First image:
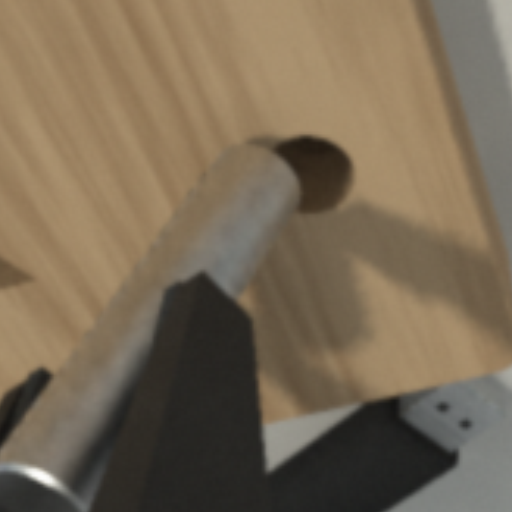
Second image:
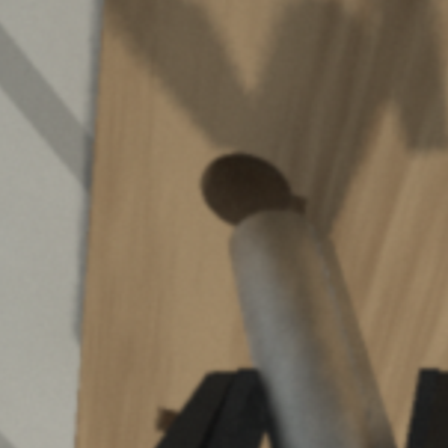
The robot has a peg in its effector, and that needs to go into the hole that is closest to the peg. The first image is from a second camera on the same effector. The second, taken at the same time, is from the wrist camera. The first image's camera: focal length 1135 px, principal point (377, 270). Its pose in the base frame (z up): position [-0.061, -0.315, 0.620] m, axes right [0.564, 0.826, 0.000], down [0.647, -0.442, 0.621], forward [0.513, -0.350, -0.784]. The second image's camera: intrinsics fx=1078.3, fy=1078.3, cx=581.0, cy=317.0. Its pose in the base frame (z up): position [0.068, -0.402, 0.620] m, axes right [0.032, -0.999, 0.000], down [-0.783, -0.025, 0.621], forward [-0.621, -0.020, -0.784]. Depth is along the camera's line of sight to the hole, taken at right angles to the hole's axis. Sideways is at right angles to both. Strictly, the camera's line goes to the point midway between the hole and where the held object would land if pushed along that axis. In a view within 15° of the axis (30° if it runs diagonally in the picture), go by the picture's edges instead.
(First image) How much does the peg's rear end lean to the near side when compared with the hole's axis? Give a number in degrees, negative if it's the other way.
-10

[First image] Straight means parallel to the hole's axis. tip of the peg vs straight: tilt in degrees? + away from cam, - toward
-10°

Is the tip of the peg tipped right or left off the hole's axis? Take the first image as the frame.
Right

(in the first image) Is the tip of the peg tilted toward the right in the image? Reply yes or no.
yes

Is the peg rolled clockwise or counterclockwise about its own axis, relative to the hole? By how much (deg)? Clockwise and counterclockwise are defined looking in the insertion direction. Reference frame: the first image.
1° clockwise

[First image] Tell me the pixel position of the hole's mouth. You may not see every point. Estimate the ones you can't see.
(308, 175)

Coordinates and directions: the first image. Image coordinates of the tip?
(259, 178)

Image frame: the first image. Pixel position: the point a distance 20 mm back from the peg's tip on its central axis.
(179, 297)

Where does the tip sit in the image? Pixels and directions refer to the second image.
(272, 242)

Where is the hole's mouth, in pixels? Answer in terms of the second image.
(246, 192)

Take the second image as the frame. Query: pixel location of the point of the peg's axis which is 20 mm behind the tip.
(301, 355)

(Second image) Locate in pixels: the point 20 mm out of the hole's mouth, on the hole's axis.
(201, 291)

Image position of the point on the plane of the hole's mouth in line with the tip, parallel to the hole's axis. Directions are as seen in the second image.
(279, 225)

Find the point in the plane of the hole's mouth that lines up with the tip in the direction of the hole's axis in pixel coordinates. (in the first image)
(262, 161)
